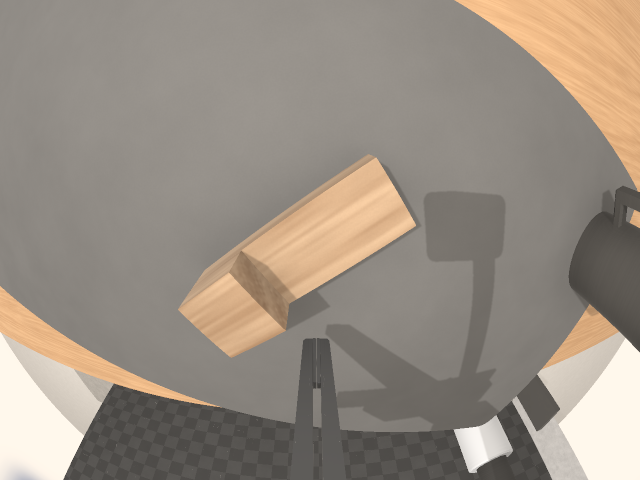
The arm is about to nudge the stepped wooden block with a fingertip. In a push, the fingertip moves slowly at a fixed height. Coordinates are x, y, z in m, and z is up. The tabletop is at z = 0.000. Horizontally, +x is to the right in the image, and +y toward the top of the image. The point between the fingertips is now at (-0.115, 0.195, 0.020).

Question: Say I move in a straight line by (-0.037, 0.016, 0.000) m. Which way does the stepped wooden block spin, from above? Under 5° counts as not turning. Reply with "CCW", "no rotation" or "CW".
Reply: CW
